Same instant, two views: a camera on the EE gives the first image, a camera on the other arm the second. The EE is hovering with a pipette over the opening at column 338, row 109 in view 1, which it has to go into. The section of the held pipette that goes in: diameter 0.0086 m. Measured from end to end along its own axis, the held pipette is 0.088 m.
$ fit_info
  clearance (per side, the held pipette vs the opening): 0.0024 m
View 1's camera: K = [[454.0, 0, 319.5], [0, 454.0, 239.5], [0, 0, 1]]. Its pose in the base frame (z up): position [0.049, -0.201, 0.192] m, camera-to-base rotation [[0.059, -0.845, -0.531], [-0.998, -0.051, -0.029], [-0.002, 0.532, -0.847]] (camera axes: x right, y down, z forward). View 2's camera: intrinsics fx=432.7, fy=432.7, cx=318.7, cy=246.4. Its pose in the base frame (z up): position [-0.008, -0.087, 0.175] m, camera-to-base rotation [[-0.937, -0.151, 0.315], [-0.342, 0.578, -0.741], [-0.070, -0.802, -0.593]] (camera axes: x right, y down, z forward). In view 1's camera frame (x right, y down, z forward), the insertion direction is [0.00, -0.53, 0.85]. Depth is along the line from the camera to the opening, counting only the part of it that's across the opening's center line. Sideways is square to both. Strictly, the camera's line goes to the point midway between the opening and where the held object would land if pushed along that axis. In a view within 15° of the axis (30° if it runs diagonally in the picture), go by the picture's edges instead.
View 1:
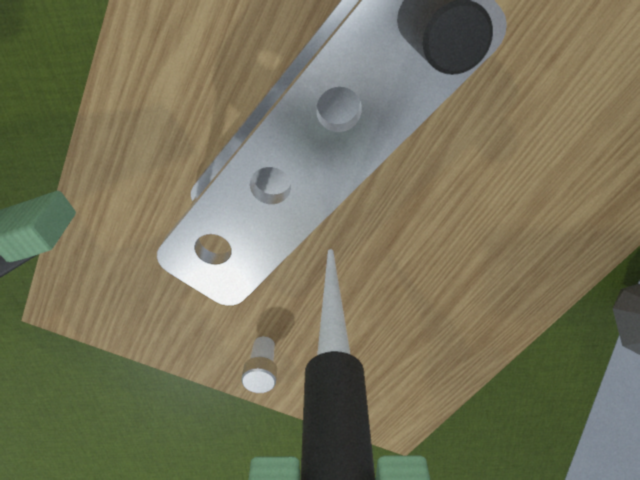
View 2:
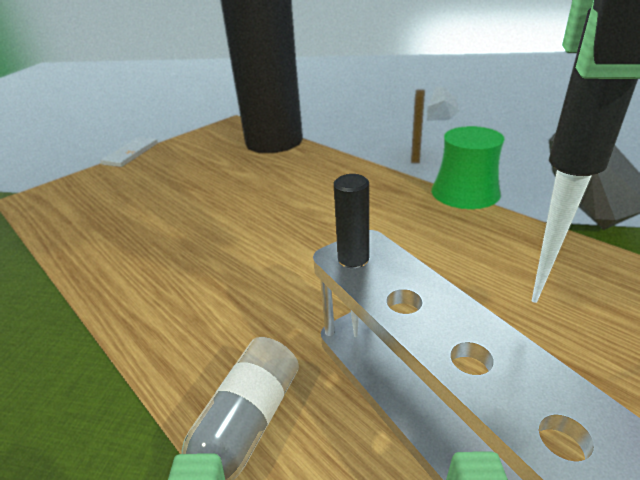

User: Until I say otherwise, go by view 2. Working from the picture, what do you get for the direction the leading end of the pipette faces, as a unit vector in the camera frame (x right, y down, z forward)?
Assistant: [0.07, 0.80, 0.59]

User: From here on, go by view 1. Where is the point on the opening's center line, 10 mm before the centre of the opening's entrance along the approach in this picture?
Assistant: [340, 120]

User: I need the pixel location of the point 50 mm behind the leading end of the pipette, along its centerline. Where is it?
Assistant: [334, 369]

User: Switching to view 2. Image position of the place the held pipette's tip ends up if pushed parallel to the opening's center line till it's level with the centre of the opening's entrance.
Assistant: [527, 323]

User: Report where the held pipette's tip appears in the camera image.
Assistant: [534, 300]

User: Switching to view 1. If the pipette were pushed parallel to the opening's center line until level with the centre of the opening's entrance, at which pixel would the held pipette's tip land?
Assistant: [330, 233]

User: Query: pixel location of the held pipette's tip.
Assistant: [330, 251]

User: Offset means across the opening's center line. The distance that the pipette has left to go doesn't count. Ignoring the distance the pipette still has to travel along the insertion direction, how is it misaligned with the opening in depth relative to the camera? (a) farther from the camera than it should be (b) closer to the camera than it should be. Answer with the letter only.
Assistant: a

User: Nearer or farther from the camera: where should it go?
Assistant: nearer

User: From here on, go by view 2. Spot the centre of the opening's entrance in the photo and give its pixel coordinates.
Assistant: [404, 301]
